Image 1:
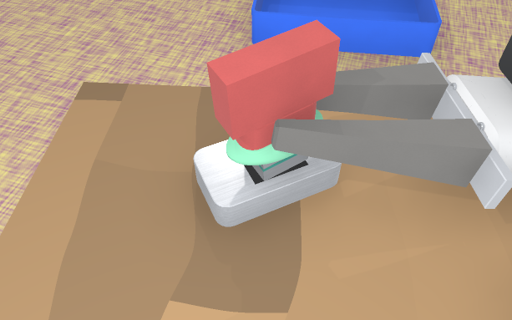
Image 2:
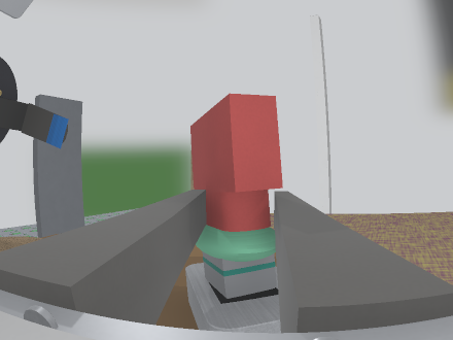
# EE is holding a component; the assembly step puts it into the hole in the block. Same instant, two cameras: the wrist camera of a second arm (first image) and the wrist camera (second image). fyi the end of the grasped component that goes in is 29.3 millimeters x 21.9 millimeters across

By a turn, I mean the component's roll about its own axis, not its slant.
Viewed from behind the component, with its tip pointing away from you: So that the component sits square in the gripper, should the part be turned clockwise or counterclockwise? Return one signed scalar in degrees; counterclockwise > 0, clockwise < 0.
-26

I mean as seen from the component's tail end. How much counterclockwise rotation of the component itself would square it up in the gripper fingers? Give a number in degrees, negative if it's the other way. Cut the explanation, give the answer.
-26

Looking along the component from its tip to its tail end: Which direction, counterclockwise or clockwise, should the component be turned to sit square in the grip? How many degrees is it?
counterclockwise, 26°
